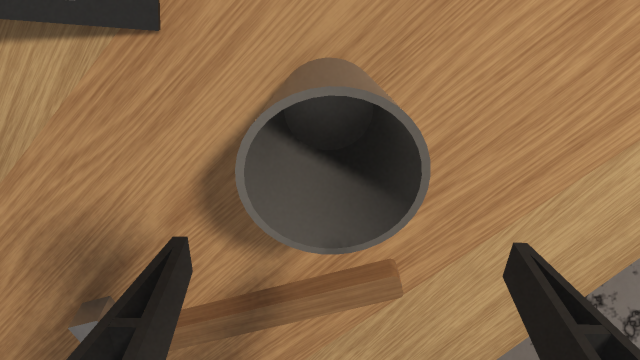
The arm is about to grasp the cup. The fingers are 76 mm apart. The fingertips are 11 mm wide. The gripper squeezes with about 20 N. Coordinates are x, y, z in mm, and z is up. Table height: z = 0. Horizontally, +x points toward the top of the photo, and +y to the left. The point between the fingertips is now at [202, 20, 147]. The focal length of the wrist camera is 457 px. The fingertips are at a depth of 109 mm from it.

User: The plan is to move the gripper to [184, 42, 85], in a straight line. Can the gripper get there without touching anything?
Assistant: Yes

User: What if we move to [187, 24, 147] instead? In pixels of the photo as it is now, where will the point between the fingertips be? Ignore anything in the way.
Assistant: [330, 300]

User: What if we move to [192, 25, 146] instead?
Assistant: [328, 285]

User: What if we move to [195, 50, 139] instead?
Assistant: [229, 257]
